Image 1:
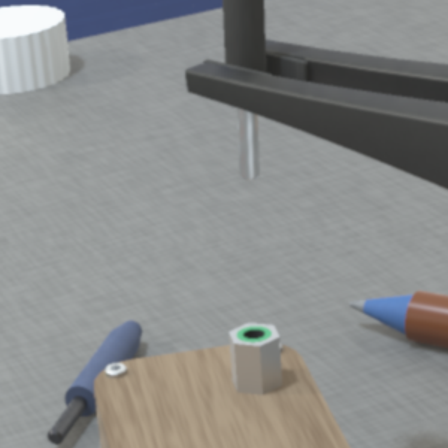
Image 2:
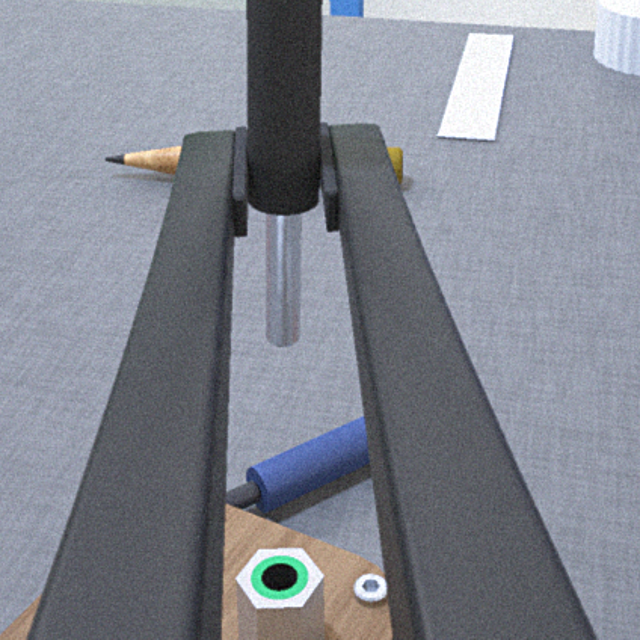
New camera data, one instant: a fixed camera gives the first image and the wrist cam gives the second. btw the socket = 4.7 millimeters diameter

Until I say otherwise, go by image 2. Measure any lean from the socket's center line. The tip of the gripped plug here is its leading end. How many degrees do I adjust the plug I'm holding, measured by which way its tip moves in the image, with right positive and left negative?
2°

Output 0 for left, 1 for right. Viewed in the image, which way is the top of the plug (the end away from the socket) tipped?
1

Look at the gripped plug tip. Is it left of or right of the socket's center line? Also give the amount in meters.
Right, 0.0013 m

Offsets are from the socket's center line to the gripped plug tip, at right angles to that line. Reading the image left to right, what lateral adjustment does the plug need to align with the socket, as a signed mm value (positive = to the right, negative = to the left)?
-1.3 mm
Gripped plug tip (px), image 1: [249, 177]
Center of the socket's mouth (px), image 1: [254, 334]
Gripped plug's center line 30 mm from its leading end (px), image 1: [244, 29]
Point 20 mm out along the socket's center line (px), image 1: [248, 246]
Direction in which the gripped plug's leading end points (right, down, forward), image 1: [0.09, 0.90, 0.43]
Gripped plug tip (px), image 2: [282, 340]
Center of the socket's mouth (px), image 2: [279, 577]
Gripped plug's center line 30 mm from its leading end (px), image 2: [284, 97]
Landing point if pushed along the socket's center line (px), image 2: [290, 577]
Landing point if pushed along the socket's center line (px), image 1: [259, 332]

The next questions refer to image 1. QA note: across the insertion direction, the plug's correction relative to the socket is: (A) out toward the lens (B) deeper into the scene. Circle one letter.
A

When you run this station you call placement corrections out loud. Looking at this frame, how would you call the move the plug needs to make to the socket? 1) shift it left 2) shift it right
1

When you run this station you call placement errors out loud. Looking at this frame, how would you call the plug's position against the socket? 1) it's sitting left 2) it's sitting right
2
